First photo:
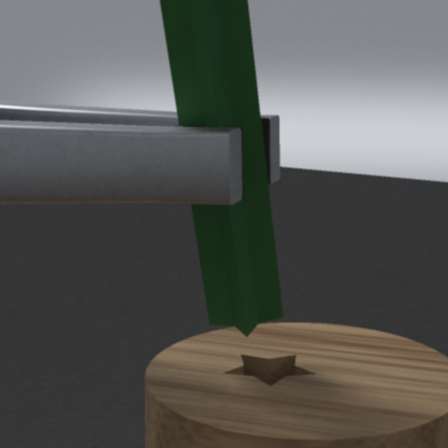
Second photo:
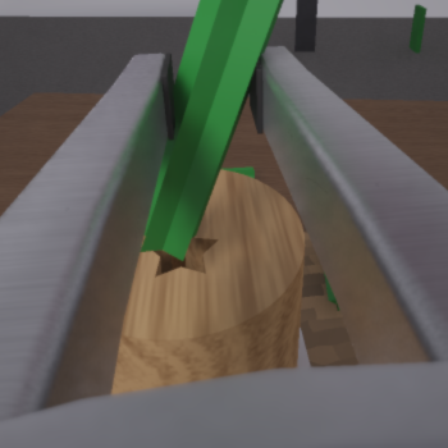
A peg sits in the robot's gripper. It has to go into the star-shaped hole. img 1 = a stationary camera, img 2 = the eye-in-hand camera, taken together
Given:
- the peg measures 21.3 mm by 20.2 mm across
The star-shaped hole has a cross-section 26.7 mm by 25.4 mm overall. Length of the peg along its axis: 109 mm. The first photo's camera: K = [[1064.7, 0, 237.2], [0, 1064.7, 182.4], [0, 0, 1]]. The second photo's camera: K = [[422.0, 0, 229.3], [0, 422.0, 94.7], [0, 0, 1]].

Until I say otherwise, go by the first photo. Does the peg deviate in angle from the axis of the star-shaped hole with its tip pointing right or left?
Right
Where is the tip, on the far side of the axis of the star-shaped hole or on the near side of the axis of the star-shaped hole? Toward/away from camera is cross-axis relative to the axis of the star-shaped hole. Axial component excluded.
Far side
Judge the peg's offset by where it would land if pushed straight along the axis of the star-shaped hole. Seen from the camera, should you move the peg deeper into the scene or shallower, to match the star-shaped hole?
Shallower
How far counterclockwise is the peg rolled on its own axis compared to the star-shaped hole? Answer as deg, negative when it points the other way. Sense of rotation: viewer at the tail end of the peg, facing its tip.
0.0
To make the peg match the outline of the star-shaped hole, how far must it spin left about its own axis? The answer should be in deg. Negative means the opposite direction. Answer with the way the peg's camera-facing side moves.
0.0
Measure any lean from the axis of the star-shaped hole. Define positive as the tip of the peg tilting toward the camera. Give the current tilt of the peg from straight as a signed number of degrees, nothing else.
-18.3
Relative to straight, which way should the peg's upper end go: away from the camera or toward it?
Its upper end should go away from the camera.
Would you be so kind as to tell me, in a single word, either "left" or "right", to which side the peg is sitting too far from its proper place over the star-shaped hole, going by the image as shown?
left
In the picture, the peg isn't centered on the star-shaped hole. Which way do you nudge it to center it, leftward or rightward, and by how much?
Rightward, 6.7 mm
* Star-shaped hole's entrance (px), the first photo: (269, 368)
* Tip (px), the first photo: (246, 316)
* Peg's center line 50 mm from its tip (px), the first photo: (226, 164)
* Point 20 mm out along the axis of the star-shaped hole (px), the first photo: (270, 300)
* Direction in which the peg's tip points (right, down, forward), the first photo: [0.11, 0.87, 0.48]
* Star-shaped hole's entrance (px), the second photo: (181, 250)
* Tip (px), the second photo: (163, 237)
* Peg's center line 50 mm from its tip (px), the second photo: (210, 99)
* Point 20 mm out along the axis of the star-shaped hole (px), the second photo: (178, 202)
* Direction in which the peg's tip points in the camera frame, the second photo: [-0.32, 0.89, 0.34]
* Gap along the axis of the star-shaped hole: 13.1 mm
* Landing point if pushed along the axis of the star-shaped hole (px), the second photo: (166, 269)
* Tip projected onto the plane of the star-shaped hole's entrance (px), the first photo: (246, 359)
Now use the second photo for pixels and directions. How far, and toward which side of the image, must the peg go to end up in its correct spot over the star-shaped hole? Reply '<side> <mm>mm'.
right 5.7mm
